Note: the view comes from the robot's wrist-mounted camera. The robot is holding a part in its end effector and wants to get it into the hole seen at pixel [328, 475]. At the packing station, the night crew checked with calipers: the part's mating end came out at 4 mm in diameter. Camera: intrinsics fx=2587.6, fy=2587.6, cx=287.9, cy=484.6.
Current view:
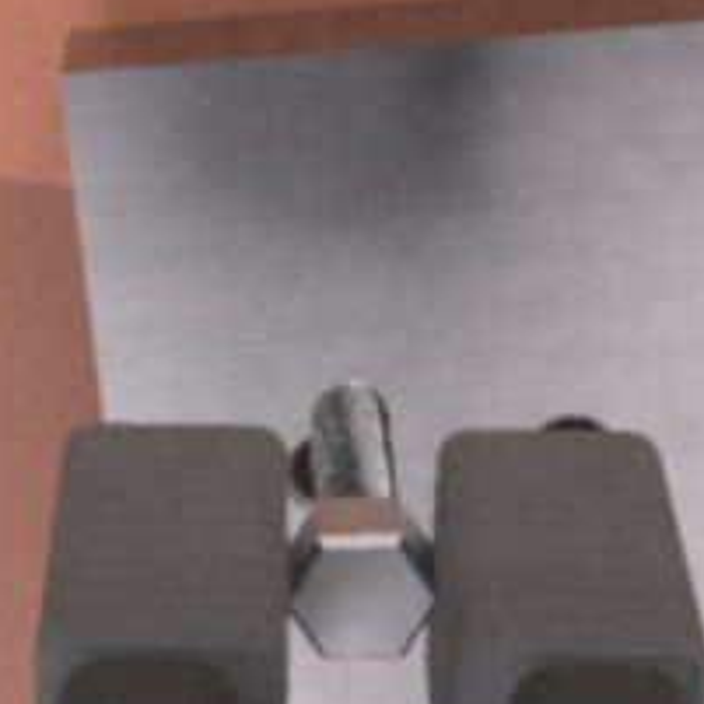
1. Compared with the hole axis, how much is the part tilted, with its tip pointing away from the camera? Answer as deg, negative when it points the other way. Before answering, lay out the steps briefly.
Tip at (350, 415)
10 mm back along its center line: (356, 507)
If it were straight, that would be at (355, 510)
The difference has a component of 2.5 px closer to the camera
At about 18.83 px/mm, that's 2.5 / 18.83 = 0.1 mm
Its rear end leans asin(0.1 / 10) = 1° that way, so its tip points farther from the camera
Answer: 1
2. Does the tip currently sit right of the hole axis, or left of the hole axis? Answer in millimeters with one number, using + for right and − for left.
1.3
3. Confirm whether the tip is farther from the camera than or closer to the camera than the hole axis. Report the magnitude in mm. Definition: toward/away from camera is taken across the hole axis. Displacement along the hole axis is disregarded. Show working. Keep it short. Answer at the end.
Tip at (350, 415), hole at (328, 475)
Gap along the axis ≈ 13.1 mm
Pushed straight in, it lands at (344, 308)
Its miss has a component of 165.8 px closer to the camera
Scale that way ≈ 16.21 px/mm
Offset = 165.8 / 16.21 = 10.2 mm
Answer: 10.2 mm closer
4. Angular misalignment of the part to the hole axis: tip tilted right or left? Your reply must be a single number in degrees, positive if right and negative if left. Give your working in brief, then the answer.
Tip at (350, 415)
10 mm back along its center line: (356, 507)
If it were straight, that would be at (355, 510)
The difference has a component of 1.1 px right
At about 21.43 px/mm, that's 1.1 / 21.43 = 0.1 mm
Its rear end leans asin(0.1 / 10) = 1° that way, so its tip points left
Answer: -1
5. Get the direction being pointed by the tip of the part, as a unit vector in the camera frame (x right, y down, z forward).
[-0.01, -0.46, 0.89]
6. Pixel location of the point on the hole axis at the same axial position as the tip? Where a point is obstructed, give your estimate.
(331, 592)
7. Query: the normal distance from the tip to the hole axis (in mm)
10.3
